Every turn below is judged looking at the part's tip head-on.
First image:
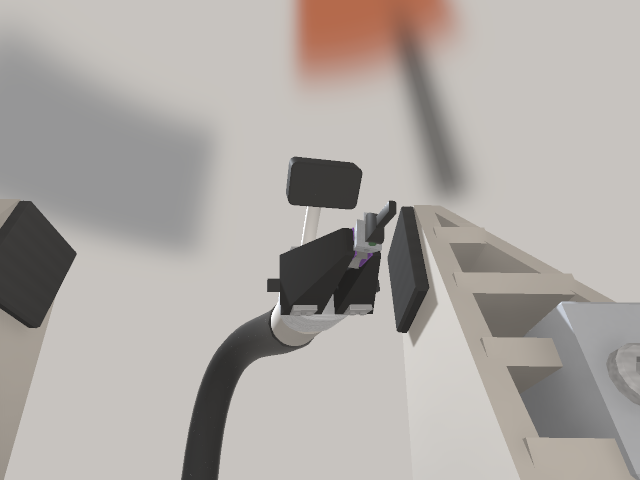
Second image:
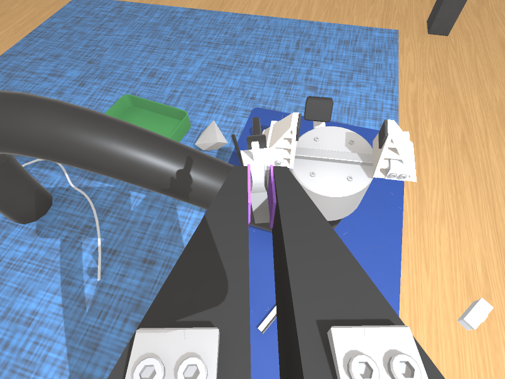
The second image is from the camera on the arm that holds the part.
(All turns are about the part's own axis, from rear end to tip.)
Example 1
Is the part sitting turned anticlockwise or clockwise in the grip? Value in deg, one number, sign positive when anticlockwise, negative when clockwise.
-8
